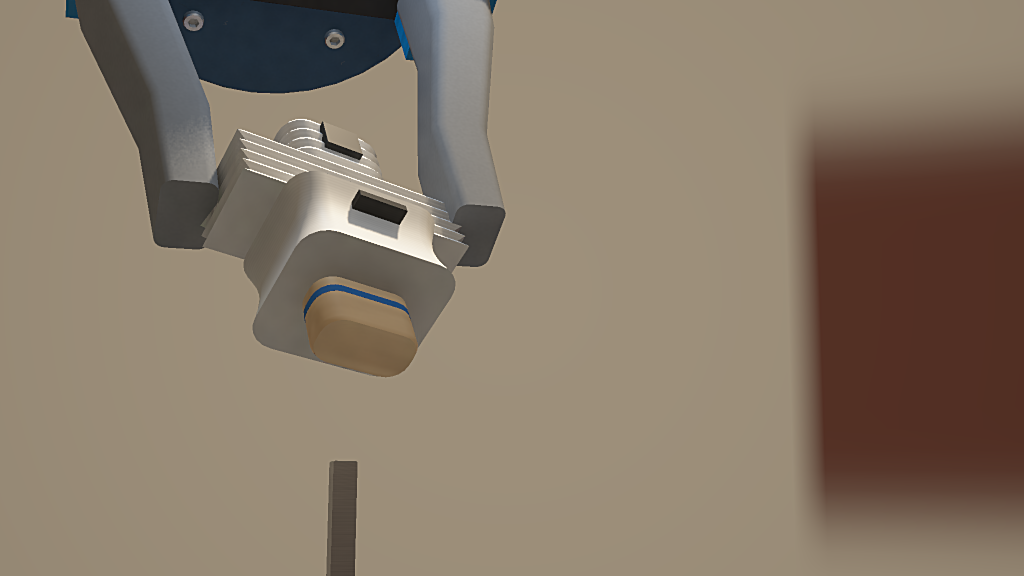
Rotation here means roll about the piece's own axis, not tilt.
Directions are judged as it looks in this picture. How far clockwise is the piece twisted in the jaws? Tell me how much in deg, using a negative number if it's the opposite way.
16
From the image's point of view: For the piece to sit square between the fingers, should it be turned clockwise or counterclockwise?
counterclockwise
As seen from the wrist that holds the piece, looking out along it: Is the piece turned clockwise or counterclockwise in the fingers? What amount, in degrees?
counterclockwise, 16°
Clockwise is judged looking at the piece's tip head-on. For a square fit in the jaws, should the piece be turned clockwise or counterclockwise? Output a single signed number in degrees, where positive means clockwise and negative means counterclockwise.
-16
